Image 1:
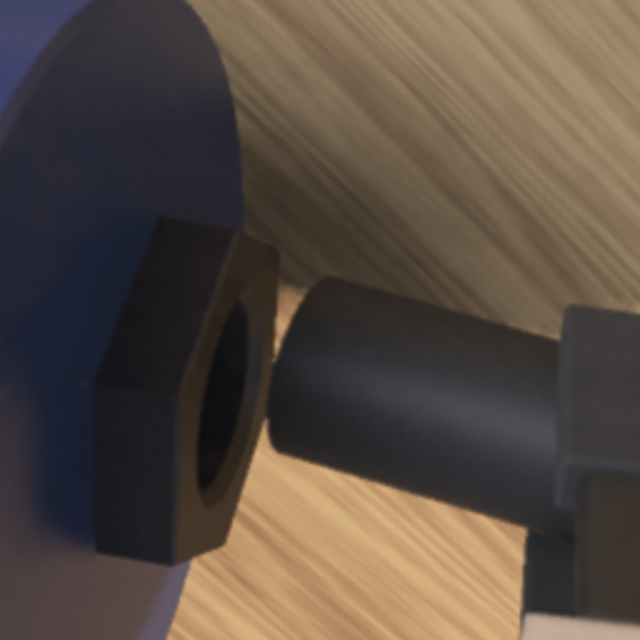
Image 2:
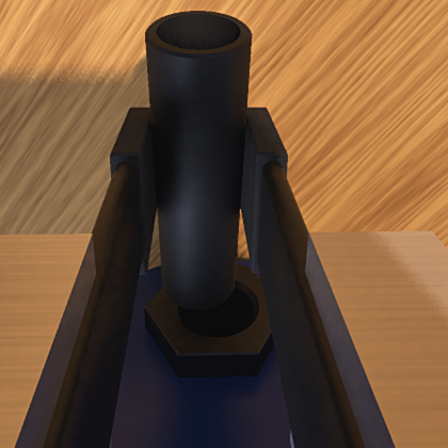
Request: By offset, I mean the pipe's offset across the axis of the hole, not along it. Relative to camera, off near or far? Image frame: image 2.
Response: Far
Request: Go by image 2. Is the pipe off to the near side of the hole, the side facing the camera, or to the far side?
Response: far
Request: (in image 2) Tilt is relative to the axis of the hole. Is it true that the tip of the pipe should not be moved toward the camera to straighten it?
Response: No
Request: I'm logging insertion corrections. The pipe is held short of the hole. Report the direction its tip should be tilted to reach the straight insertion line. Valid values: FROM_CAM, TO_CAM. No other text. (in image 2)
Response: TO_CAM
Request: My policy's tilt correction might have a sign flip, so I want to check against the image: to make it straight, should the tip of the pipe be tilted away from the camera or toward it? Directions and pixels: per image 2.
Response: The tip should be tilted toward the camera.
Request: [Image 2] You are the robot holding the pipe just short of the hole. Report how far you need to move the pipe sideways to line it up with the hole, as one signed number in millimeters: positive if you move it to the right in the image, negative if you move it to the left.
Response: +5 mm
